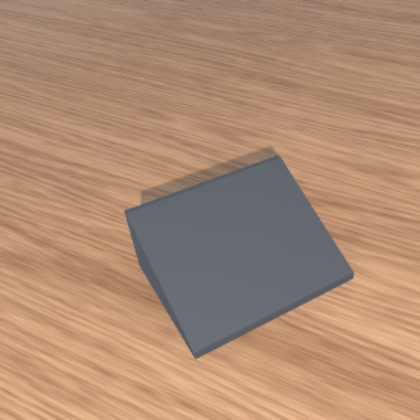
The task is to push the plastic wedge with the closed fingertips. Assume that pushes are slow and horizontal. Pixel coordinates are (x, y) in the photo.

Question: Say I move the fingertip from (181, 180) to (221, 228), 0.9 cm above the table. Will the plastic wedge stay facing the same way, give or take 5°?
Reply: Yes.
